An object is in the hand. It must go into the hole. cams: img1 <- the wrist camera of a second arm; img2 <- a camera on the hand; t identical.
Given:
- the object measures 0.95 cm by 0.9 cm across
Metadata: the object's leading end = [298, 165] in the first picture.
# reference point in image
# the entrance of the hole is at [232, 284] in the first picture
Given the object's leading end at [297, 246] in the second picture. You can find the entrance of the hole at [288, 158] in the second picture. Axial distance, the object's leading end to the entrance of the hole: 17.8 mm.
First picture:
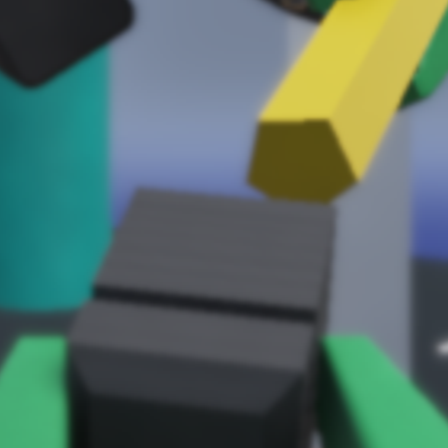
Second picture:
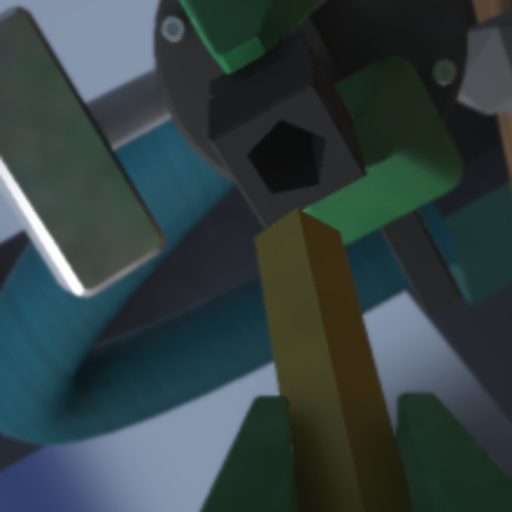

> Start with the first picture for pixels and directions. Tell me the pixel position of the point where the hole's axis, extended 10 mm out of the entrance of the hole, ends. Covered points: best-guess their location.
[251, 222]
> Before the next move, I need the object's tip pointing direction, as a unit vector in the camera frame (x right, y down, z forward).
[-0.35, 0.42, -0.84]
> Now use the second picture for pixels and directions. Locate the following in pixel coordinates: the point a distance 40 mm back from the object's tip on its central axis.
[351, 504]
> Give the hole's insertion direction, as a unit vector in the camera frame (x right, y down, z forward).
[-0.02, -0.50, 0.87]
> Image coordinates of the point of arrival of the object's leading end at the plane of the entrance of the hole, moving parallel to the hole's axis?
[288, 182]
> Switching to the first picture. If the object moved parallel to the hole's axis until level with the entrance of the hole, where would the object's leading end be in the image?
[271, 270]
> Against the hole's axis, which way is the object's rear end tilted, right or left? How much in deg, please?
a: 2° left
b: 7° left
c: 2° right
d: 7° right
d
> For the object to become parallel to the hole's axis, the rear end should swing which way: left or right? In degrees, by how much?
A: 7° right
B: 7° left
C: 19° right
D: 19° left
B
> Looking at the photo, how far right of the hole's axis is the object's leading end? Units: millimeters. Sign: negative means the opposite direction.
2.4
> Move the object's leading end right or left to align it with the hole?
Left
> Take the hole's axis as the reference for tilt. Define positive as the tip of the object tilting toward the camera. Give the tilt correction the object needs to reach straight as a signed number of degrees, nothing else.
2
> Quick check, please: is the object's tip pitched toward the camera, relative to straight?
No
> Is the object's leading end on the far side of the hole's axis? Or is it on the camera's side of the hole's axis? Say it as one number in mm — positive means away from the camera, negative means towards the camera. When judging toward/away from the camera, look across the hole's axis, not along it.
-2.0
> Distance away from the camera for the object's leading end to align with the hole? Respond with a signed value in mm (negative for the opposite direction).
2.0
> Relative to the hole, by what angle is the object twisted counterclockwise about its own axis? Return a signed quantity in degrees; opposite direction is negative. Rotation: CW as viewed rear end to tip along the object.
-10
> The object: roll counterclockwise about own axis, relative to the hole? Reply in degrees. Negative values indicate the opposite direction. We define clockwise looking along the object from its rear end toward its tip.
-10
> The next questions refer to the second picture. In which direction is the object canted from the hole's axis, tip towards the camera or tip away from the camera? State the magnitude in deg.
Towards, 7°
